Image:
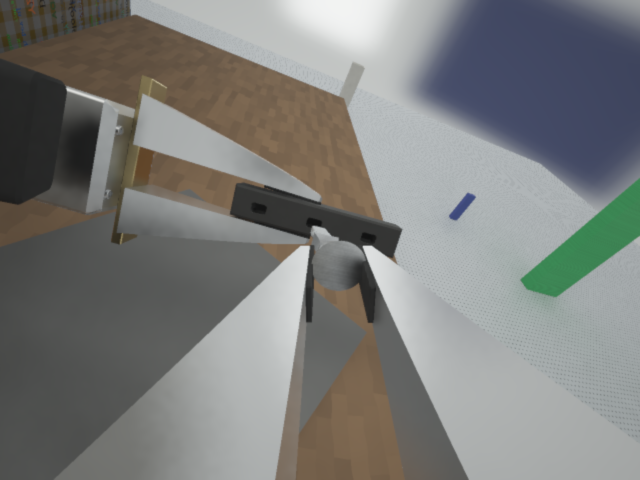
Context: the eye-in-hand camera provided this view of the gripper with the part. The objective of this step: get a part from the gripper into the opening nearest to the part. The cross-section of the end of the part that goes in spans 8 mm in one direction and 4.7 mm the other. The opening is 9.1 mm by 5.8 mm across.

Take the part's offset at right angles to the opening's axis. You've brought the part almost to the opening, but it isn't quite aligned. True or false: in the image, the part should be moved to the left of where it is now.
True
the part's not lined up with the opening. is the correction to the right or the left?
to the left
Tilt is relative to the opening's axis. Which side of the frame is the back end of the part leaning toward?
Right
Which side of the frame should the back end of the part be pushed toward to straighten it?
Left
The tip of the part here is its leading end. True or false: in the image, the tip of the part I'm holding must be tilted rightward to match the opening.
True
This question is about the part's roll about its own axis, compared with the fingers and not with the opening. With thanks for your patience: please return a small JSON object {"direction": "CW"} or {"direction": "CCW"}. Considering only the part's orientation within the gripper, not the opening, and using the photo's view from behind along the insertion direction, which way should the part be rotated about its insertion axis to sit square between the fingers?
{"direction": "CCW"}
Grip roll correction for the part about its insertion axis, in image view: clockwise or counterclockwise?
counterclockwise
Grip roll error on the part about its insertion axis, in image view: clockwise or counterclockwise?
clockwise
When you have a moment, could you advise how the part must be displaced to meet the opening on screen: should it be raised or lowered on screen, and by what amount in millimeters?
Raised, 2.3 mm
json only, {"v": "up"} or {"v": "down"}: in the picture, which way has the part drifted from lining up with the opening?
{"v": "down"}
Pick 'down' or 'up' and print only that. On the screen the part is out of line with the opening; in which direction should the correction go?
up
